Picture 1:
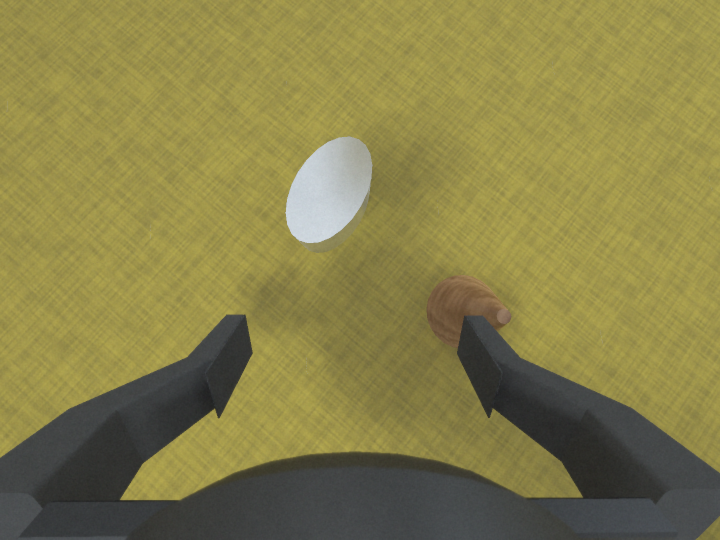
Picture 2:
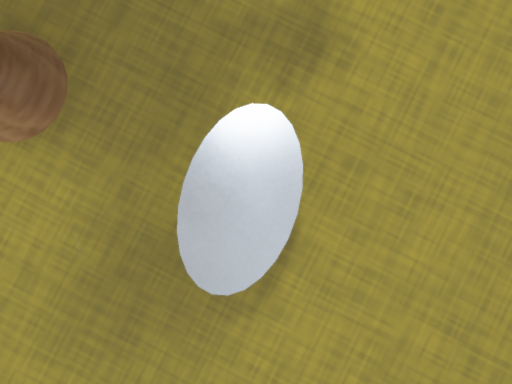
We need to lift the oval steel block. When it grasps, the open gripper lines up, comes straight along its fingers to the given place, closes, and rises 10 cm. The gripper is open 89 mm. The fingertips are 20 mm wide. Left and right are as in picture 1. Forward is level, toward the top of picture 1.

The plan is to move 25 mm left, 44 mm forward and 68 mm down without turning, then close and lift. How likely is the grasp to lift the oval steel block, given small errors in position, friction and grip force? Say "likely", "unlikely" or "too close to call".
unlikely

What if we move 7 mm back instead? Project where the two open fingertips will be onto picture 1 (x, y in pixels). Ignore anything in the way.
(248, 352) and (460, 353)

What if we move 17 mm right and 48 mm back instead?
(287, 455) and (506, 454)

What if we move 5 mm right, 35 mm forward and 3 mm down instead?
(266, 253) and (466, 255)

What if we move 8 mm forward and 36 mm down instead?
(275, 312) and (434, 312)
